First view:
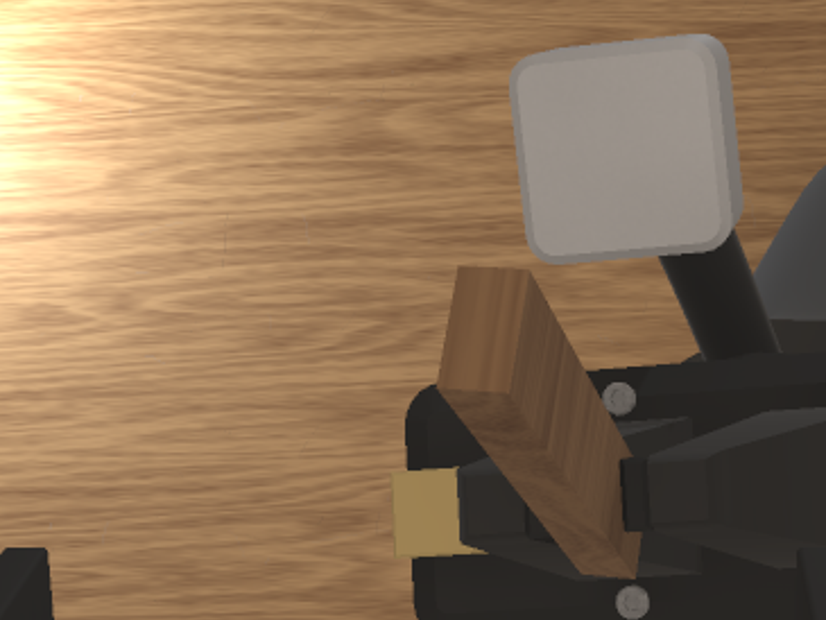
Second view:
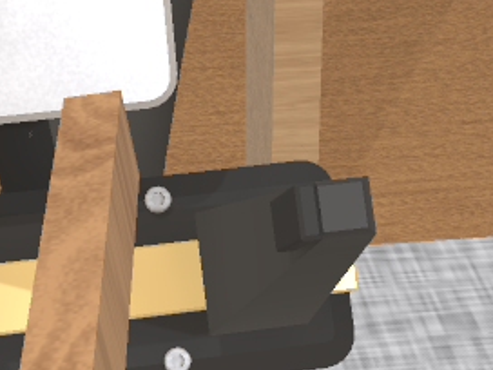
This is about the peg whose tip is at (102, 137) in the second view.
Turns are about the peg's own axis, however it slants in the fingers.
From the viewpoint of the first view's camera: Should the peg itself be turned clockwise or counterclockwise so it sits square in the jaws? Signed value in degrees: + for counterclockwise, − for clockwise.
+9
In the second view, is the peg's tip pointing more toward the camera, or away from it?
away
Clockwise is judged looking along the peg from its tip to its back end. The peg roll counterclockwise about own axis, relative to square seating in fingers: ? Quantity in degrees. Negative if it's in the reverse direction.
-9
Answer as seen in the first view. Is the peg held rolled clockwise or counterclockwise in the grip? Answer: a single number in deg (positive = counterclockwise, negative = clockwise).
-9
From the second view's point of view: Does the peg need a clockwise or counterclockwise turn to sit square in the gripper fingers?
clockwise
